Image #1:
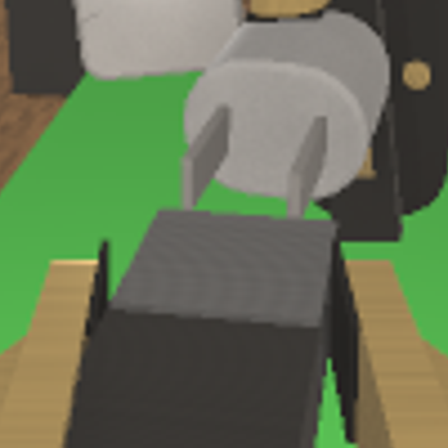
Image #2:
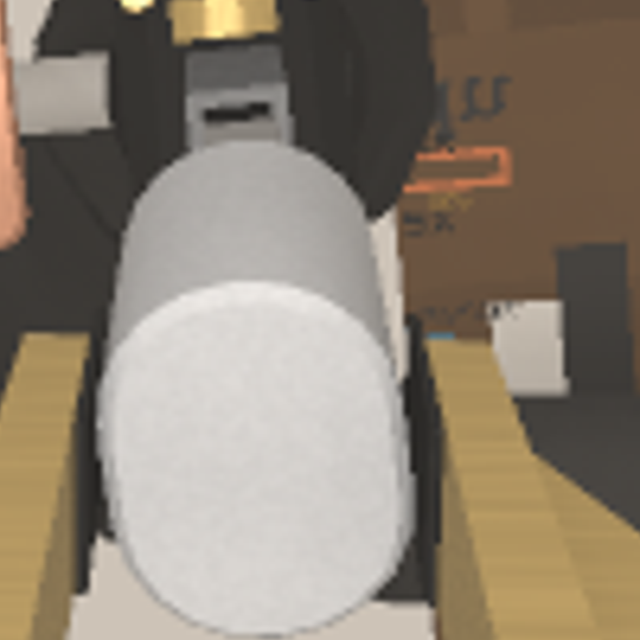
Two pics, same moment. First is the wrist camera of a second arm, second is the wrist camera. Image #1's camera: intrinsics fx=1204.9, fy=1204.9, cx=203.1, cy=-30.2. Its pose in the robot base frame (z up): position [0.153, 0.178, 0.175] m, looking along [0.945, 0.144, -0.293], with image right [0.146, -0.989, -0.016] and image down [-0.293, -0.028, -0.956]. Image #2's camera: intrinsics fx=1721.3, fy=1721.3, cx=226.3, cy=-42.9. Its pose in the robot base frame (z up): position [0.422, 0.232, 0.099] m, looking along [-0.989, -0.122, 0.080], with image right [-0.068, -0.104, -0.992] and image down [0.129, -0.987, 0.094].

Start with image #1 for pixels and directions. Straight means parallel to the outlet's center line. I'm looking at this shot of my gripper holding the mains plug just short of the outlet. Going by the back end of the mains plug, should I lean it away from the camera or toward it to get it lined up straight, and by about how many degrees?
Away from the camera, 3°

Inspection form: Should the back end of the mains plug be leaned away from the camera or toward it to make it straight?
The back end should be leaned 3° away from the camera.

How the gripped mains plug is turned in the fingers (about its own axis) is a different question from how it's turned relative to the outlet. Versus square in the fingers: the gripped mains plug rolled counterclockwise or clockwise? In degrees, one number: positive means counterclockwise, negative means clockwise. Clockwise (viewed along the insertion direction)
8

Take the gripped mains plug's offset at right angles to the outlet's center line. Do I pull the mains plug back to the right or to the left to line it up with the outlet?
right

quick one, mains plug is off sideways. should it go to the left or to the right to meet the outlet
to the right

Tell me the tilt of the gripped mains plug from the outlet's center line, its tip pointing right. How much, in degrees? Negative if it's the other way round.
-4

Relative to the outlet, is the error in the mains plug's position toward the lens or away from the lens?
Away from the lens

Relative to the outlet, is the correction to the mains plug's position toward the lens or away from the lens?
Toward the lens

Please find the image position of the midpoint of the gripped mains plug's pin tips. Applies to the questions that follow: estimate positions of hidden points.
(239, 193)

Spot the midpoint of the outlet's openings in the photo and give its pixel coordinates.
(246, 260)

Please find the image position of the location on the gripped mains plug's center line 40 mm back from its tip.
(302, 78)

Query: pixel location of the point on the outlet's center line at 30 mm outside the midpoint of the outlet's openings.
(280, 152)

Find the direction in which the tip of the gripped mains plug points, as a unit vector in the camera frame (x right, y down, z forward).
[-0.26, 0.24, -0.93]

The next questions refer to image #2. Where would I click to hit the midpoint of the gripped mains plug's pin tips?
(252, 197)

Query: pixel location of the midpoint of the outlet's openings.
(245, 178)

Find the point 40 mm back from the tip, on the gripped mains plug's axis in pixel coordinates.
(255, 429)

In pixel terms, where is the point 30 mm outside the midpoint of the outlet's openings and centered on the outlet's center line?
(254, 282)

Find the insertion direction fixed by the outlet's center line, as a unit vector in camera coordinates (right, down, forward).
[-0.01, -0.15, 0.99]

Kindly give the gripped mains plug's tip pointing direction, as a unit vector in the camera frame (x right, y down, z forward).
[0.01, -0.24, 0.97]

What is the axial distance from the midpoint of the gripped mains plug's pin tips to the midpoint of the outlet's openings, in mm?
17.9 mm

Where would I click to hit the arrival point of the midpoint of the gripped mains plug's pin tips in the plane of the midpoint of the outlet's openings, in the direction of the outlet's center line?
(247, 143)

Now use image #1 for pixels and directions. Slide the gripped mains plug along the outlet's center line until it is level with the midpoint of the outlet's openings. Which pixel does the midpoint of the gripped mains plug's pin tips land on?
(212, 263)
